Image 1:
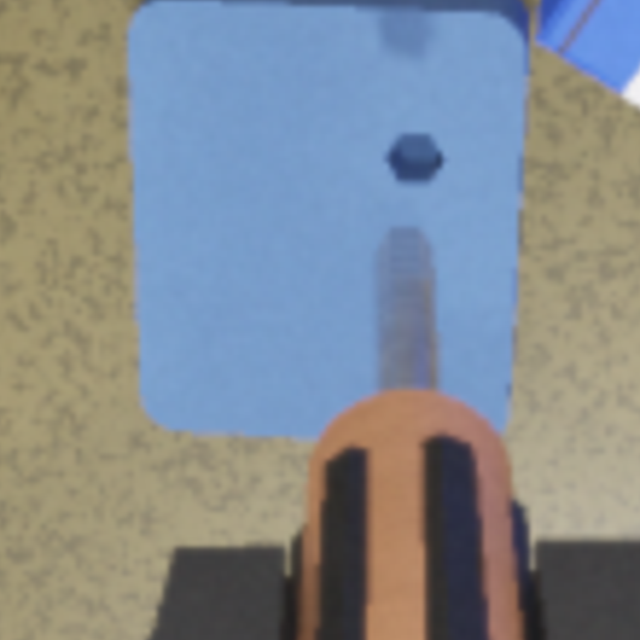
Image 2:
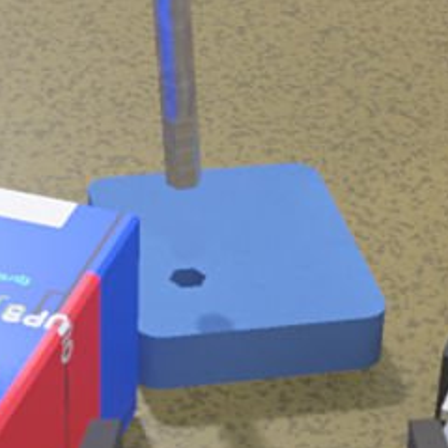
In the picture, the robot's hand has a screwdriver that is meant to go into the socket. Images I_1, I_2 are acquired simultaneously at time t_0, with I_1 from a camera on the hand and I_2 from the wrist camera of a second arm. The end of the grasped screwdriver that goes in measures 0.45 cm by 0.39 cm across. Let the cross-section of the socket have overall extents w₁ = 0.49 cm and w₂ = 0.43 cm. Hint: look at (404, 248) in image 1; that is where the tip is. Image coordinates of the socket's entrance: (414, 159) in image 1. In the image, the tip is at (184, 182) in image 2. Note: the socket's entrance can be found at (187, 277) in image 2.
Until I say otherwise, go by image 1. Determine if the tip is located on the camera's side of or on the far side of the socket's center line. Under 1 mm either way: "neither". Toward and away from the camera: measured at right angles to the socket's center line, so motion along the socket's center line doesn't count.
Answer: Far side

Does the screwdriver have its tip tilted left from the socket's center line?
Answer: Yes

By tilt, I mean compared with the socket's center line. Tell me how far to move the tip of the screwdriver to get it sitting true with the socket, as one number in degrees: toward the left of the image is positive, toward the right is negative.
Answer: -5°

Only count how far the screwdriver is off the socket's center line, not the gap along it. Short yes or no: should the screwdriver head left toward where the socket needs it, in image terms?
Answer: Yes

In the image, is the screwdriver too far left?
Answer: No
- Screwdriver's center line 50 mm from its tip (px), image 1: (411, 577)
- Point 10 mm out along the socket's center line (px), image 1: (405, 205)
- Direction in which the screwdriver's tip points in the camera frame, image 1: [0.01, -0.51, 0.86]
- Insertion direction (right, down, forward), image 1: [0.09, -0.51, 0.86]
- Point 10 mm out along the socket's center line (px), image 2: (190, 208)
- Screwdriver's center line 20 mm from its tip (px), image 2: (173, 34)
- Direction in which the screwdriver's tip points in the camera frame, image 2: [0.03, 0.77, 0.64]
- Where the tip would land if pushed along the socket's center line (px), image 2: (181, 266)
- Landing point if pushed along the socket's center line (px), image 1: (416, 190)
